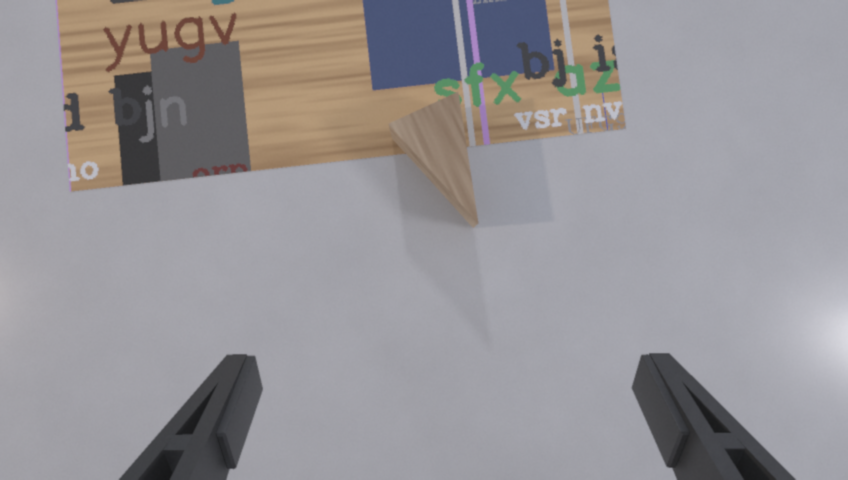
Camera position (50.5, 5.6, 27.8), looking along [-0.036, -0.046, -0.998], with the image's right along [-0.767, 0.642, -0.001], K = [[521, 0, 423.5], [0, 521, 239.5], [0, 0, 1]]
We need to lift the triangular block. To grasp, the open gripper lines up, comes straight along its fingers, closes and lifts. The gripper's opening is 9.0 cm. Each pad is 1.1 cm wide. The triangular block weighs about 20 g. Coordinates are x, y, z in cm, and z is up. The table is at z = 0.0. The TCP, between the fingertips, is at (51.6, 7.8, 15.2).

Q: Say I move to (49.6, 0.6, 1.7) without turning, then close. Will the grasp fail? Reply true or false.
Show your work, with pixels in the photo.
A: Open fingertips: (285, 183) and (463, 183)
Their height above the table: 1.7 cm
Way in: a finger hits the triangular block at (469, 208).
Answer: true

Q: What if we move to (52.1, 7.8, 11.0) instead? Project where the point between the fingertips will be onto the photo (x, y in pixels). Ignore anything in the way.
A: (429, 356)

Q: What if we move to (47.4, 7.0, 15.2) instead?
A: (558, 231)

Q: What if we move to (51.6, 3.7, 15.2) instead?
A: (339, 240)

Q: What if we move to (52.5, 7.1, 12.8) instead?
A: (404, 355)

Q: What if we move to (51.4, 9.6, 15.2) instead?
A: (502, 422)

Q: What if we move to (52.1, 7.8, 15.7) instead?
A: (433, 389)

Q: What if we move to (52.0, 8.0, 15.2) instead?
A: (437, 388)
